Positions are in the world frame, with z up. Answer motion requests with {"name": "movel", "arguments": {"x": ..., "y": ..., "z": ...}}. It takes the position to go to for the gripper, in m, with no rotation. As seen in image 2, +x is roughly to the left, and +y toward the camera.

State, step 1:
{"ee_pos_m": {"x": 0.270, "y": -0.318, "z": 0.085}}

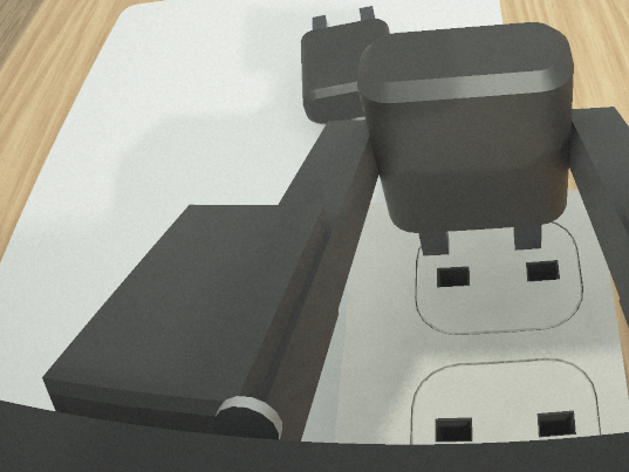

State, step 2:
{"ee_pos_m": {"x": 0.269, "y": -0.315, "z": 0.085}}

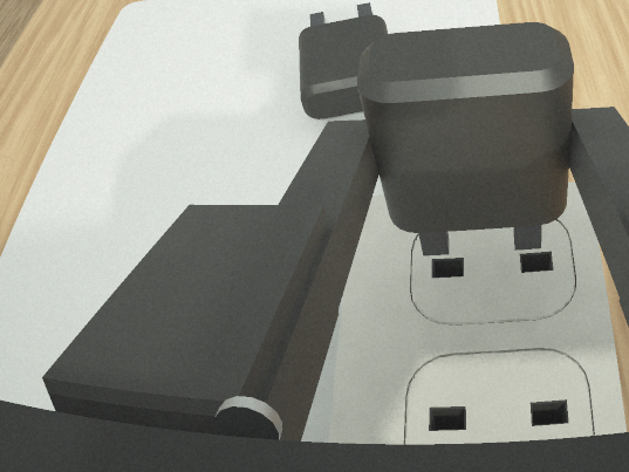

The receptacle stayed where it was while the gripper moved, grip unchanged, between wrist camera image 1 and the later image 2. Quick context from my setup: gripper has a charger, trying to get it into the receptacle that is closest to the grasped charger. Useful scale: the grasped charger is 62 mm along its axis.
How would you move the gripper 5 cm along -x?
{"name": "movel", "arguments": {"x": 0.219, "y": -0.315, "z": 0.085}}
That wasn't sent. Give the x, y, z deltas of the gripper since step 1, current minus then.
{"x": -0.001, "y": 0.003, "z": 0.000}
